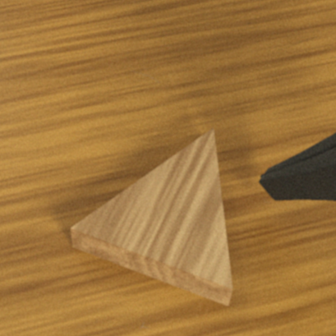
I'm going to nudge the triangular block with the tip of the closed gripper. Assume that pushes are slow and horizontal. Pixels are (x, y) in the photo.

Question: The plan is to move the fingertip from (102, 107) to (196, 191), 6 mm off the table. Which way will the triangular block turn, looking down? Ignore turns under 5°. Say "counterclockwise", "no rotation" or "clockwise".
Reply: clockwise
